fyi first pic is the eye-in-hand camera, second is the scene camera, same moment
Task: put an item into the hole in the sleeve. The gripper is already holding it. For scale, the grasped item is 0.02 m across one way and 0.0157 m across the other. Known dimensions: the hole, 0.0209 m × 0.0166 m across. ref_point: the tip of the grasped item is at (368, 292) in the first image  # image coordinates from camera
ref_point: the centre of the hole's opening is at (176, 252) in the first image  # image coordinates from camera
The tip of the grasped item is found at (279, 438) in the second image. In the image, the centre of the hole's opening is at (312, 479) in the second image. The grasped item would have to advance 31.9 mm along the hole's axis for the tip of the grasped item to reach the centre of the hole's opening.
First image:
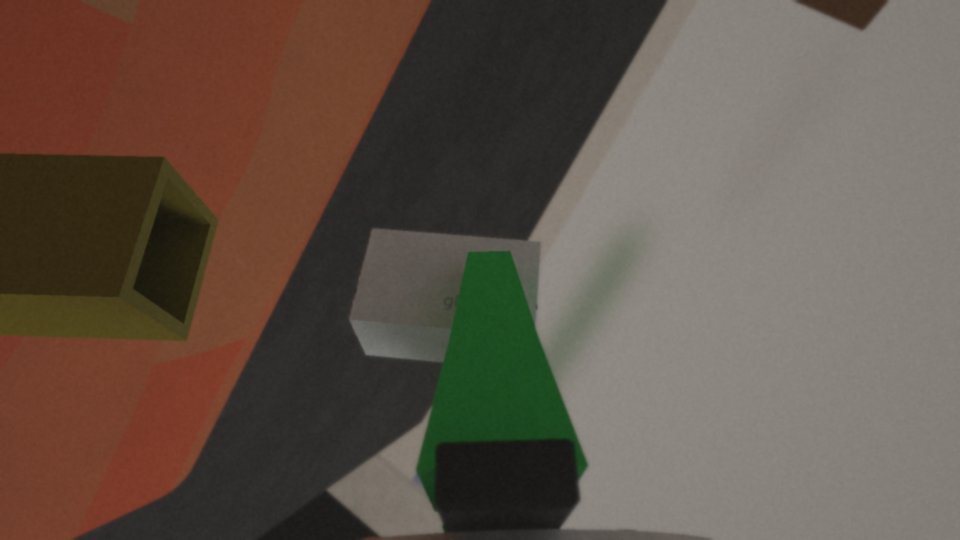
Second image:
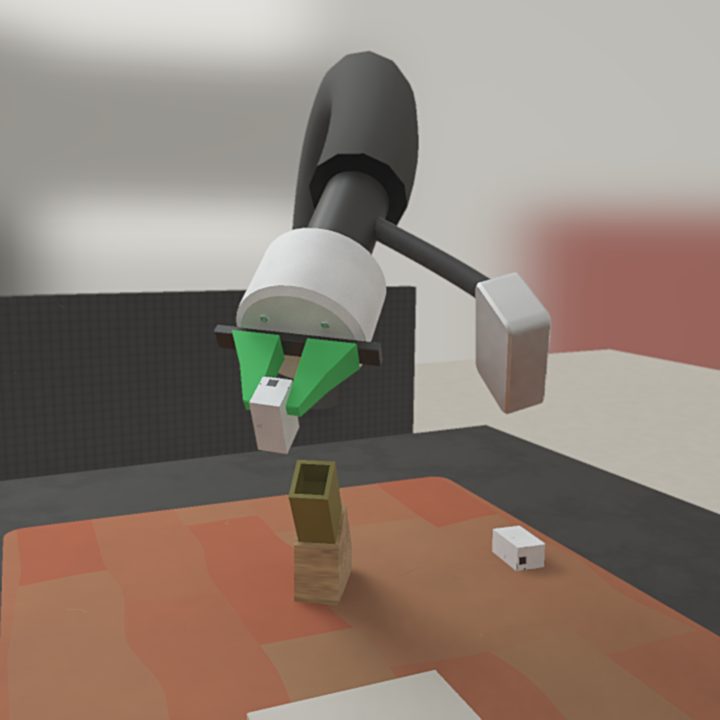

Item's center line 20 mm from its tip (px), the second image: (274, 410)
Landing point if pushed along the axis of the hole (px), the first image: (210, 287)

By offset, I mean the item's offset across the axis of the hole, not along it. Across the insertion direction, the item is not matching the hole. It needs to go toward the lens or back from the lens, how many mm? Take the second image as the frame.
Toward the lens, 5 mm.

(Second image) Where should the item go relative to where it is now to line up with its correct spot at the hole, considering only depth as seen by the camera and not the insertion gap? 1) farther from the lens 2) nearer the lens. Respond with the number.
2

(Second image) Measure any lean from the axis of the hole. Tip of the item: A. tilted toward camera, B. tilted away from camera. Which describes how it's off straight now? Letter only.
A

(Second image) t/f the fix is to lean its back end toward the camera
true
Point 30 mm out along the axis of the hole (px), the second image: (305, 443)
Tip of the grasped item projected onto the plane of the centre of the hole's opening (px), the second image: (287, 476)
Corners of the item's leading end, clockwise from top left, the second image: (271, 423), (299, 427), (287, 454), (258, 449)
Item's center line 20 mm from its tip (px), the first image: (468, 301)
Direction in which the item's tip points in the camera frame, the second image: [0.05, 0.78, 0.63]

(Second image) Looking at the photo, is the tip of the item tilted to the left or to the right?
To the left.

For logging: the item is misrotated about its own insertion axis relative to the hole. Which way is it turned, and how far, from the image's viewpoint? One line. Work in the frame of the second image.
clockwise 6.8 degrees

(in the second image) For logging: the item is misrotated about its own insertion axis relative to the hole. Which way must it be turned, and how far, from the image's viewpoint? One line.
counterclockwise 6.8 degrees
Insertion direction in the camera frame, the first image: [-1.00, -0.03, 0.04]
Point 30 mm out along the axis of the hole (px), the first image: (342, 257)

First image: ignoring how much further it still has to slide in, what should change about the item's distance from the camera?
make it closer

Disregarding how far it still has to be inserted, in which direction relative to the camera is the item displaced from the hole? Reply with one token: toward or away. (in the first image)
away
